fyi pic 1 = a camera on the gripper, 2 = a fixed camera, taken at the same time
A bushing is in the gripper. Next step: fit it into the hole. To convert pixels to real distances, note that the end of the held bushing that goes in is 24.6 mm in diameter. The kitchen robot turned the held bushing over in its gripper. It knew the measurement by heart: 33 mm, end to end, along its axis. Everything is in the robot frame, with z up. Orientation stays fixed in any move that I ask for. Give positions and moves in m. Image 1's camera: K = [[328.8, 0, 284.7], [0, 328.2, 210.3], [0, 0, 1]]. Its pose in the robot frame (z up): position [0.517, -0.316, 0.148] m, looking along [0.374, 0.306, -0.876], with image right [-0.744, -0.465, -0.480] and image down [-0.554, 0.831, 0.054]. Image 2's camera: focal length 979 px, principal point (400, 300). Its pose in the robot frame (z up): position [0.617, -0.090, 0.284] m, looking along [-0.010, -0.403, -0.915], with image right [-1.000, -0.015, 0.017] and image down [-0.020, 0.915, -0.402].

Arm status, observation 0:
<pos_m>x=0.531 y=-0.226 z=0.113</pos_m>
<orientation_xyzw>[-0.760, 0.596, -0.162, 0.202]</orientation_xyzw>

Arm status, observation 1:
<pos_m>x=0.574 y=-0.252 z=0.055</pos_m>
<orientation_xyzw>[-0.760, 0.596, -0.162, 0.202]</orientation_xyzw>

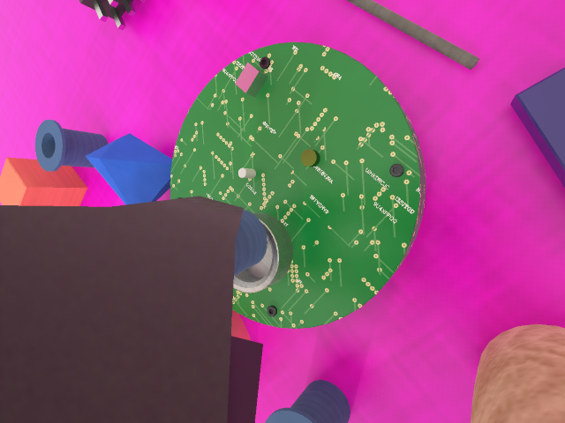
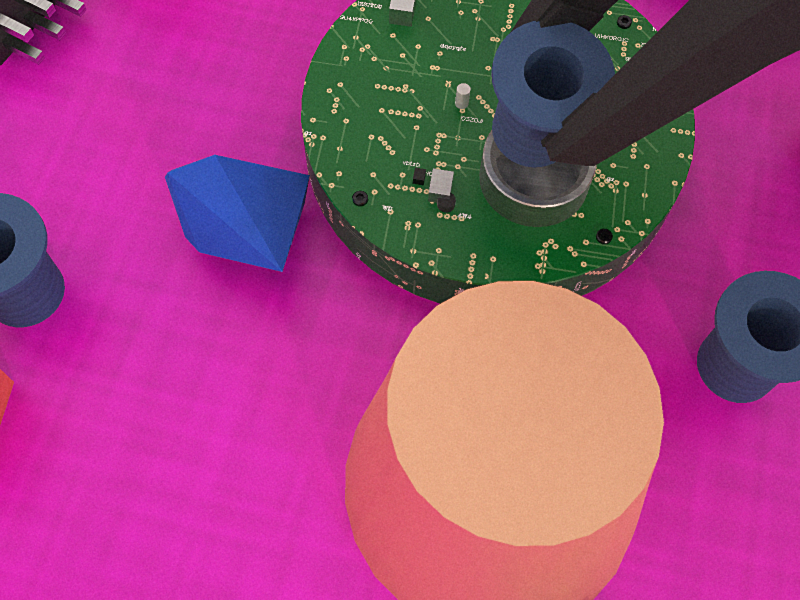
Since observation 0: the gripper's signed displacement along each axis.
x=0.043 y=-0.026 z=-0.058
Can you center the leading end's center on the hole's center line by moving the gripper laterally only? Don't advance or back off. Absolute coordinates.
x=0.572 y=-0.245 z=0.055
